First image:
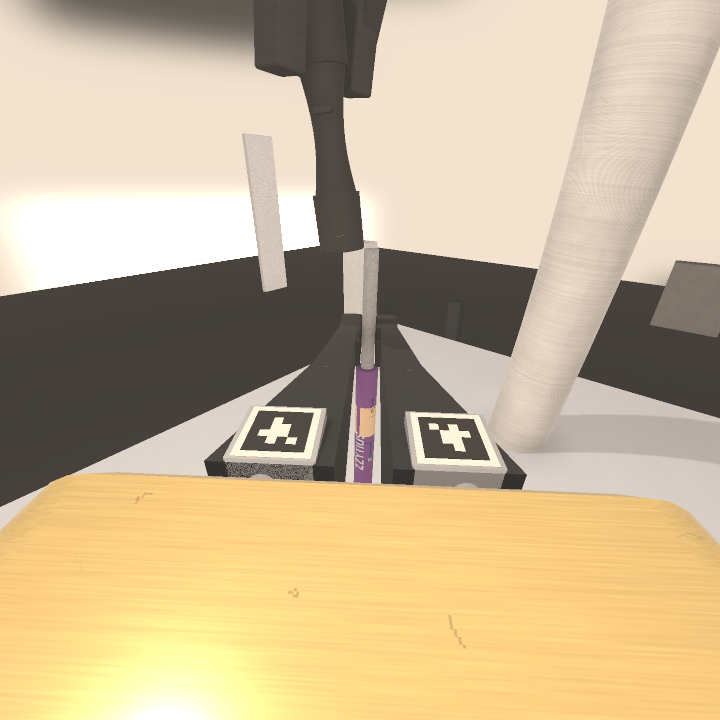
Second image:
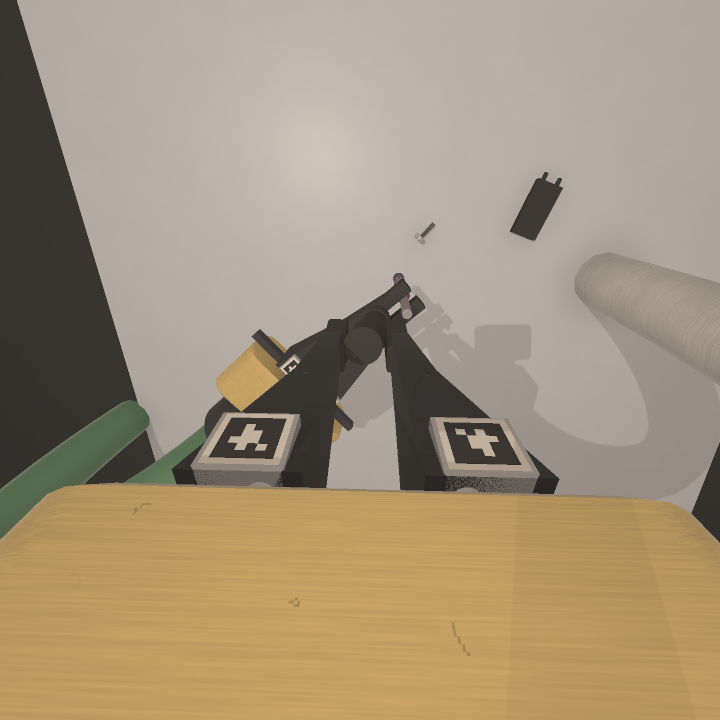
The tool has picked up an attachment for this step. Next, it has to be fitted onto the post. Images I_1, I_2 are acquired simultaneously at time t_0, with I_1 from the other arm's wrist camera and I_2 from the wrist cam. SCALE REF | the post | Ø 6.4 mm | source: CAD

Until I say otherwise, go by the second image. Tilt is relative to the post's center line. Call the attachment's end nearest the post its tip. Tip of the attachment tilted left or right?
Right
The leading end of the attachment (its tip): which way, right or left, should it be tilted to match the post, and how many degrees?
Left, 3°
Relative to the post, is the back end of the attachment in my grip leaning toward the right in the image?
No
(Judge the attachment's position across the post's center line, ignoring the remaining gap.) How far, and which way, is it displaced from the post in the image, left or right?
19.1 mm left
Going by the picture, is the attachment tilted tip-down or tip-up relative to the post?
tip-down
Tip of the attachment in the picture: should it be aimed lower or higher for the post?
higher
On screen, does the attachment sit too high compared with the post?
No
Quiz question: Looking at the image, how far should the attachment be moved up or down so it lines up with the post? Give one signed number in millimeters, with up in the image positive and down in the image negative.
+2.2 mm
